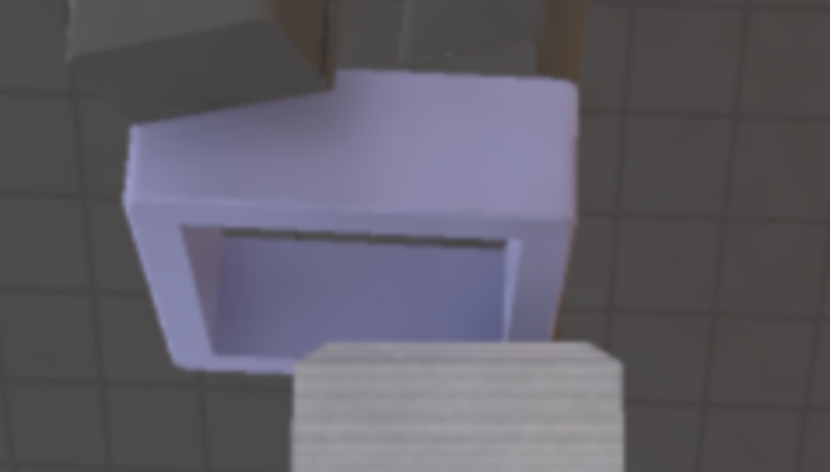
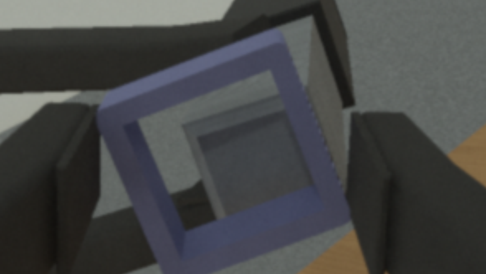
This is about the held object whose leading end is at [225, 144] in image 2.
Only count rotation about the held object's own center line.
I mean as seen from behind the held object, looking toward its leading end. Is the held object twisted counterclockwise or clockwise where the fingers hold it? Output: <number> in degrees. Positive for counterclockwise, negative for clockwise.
23
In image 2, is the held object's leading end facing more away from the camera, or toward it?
Away
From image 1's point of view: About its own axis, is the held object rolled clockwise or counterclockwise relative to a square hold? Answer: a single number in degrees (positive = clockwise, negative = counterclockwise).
23
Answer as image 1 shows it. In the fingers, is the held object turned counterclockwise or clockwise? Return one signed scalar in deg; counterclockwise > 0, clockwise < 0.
-23
